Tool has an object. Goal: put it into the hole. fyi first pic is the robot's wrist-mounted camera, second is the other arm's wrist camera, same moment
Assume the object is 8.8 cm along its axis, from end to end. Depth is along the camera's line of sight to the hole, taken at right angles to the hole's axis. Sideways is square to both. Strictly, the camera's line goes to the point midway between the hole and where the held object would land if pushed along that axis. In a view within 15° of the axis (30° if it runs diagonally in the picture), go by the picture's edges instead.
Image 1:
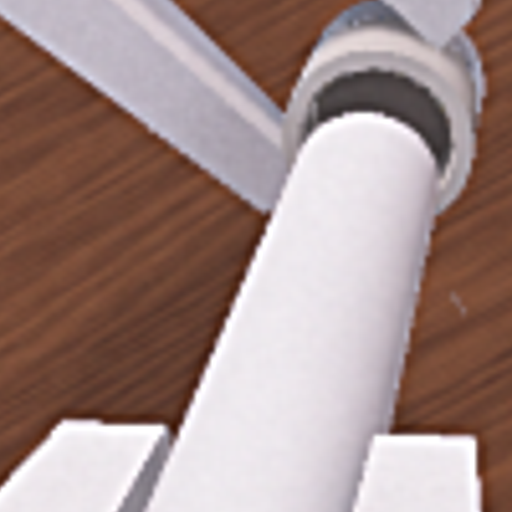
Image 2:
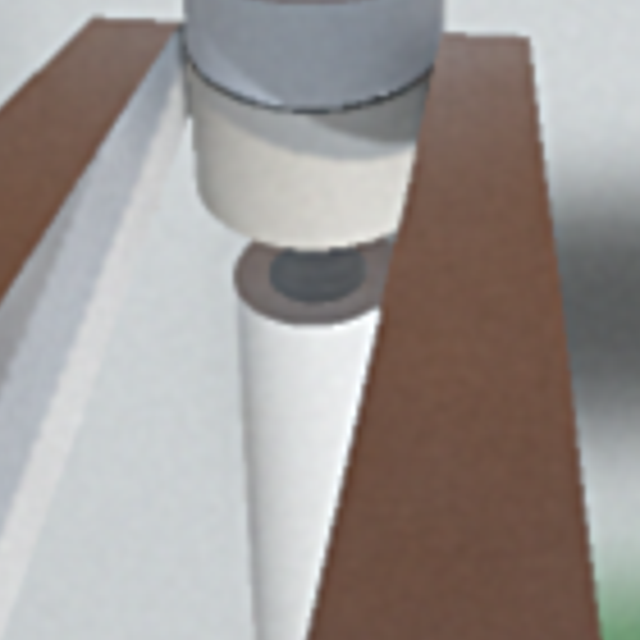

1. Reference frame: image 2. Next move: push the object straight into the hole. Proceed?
Yes. It's lined up and straight, so push it straight in.
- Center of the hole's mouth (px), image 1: (378, 143)
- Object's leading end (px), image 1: (367, 182)
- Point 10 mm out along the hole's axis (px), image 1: (369, 171)
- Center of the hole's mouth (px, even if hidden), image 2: (319, 170)
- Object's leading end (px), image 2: (318, 270)
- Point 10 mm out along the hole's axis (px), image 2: (321, 257)
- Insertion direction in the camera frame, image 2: [0.08, -0.85, -0.52]
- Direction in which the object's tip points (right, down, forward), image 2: [0.08, -0.85, -0.51]
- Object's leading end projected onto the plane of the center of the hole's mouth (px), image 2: (316, 167)
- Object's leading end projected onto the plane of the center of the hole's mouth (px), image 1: (378, 147)
